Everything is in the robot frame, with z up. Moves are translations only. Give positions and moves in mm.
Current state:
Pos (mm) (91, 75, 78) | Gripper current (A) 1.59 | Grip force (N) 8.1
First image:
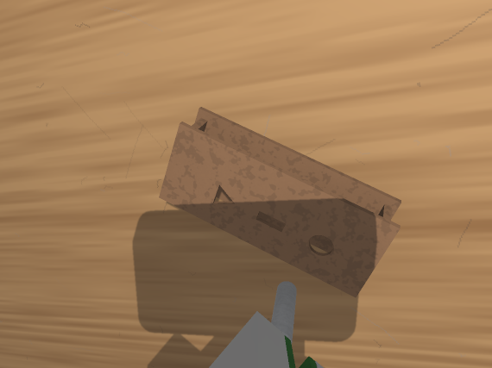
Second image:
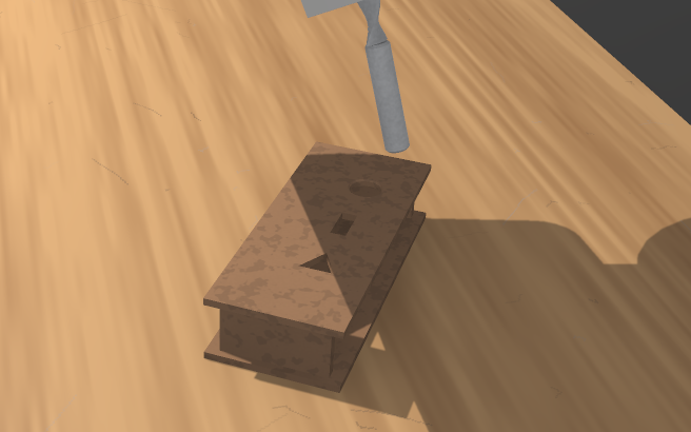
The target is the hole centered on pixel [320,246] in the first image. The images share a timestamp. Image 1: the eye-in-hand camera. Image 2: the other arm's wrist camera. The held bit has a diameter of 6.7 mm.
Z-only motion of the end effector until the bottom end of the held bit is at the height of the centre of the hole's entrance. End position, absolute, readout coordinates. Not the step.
(91, 75, 61)
